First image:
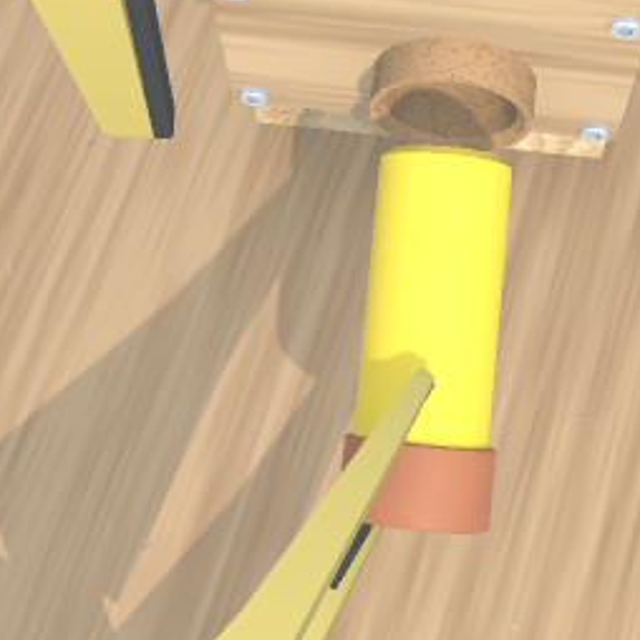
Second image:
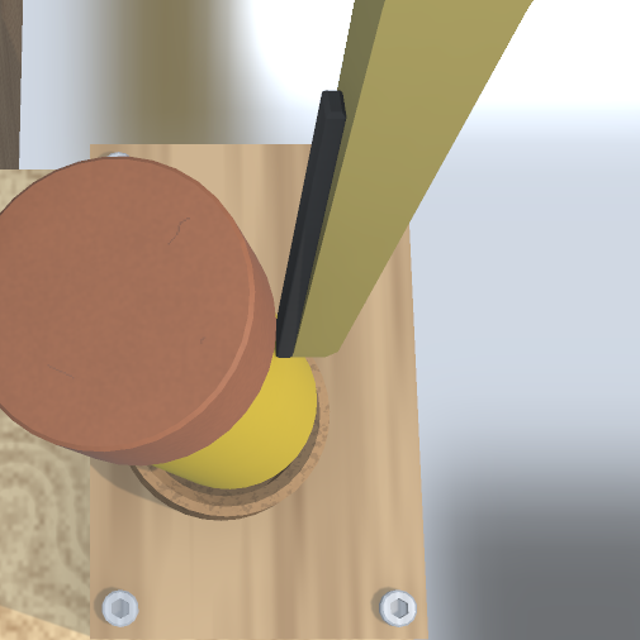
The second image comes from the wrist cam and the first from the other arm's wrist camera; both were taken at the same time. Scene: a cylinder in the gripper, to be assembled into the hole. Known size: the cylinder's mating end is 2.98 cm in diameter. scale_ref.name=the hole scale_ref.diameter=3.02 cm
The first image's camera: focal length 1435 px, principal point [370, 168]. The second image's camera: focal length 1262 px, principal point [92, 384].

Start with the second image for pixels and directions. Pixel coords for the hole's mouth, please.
[224, 411]
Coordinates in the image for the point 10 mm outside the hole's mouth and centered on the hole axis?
[230, 402]
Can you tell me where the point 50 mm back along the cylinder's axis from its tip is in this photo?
[165, 351]
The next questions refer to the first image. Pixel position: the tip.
[446, 155]
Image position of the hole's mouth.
[450, 117]
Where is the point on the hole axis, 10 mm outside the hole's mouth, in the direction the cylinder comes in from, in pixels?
[446, 156]
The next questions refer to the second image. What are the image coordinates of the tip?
[230, 403]
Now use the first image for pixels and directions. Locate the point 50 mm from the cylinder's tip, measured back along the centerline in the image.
[426, 378]
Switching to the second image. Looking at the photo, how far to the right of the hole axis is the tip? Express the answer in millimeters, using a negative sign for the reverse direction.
0
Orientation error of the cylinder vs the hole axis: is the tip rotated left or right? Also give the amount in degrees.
Right, 16°
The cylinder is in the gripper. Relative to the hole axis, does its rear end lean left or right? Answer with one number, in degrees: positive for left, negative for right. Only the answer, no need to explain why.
+16
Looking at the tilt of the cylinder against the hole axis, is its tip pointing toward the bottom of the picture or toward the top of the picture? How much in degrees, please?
Up, 1°
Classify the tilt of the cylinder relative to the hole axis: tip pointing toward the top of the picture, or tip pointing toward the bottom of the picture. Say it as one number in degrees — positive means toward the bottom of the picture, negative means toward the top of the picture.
-1
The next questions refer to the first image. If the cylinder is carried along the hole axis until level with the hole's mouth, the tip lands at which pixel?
[451, 117]
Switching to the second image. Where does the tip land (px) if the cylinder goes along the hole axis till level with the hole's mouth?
[224, 411]
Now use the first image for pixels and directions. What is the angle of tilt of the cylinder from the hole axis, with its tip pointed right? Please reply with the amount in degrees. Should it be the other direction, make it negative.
-1
